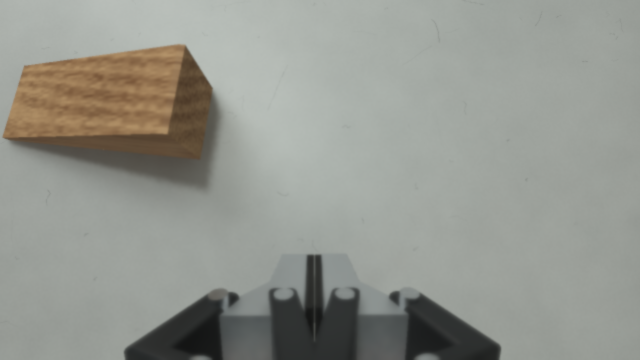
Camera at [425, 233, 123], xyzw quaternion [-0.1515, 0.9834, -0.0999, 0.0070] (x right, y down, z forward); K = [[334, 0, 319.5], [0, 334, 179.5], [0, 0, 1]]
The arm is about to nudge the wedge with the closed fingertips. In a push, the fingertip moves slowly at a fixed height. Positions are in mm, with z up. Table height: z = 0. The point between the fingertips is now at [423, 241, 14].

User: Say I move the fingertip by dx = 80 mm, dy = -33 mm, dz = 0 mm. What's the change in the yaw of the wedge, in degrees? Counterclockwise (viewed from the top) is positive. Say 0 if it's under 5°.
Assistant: 6

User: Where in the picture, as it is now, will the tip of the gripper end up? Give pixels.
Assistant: [122, 107]
